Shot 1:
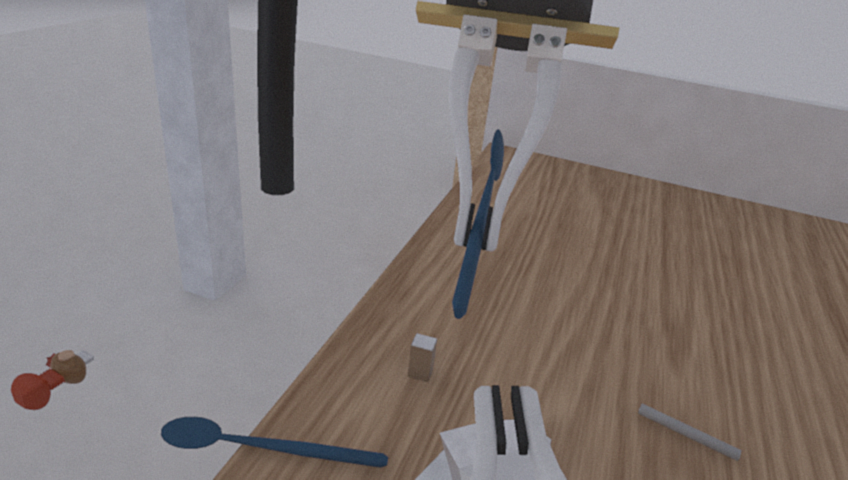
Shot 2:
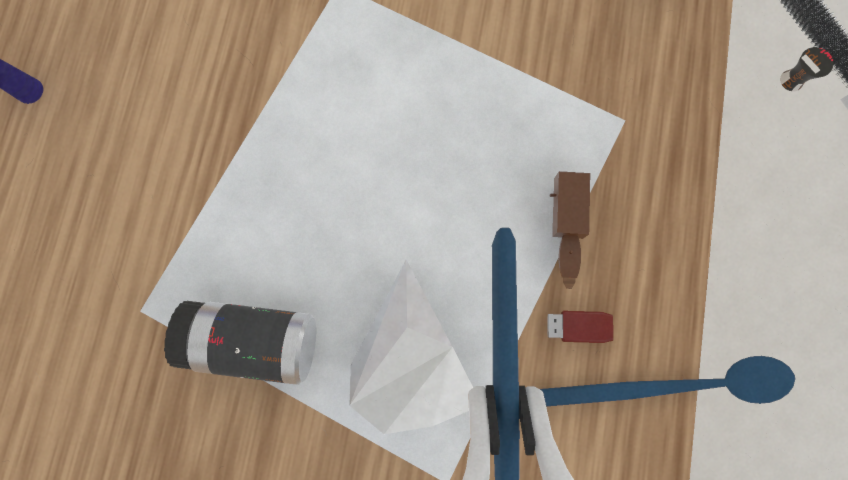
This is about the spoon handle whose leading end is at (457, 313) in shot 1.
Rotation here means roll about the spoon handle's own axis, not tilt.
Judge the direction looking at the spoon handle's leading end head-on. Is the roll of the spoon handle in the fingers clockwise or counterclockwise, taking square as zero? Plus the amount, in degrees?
Counterclockwise, 13 degrees
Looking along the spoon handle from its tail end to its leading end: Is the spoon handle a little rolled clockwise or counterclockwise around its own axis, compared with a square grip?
Clockwise
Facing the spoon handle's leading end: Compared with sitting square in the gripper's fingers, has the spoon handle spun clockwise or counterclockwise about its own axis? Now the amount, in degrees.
Counterclockwise, 13 degrees
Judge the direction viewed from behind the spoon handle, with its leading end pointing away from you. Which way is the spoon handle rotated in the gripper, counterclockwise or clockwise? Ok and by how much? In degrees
Clockwise, 13 degrees
